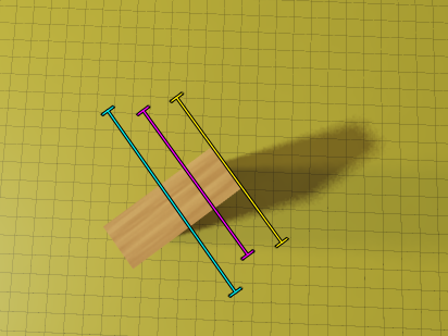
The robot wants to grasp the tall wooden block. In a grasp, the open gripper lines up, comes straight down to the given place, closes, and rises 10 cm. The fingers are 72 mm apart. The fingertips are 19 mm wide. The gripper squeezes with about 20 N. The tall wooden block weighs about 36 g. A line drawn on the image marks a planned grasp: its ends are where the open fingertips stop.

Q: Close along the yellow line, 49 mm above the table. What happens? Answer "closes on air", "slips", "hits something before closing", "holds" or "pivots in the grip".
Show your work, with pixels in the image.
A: Open fingertips: (176, 97) and (281, 242)
Way in: clear.
The fingers overlap it by 41 mm from their tips.
Width at the pads: 15 mm
Once gripped, the pads press on it head-on.
Weight: about 36 g
Center of mass: (176, 205), 20 mm horizontally from the middle of where it's gripped
The pads can hold that.
Answer: holds
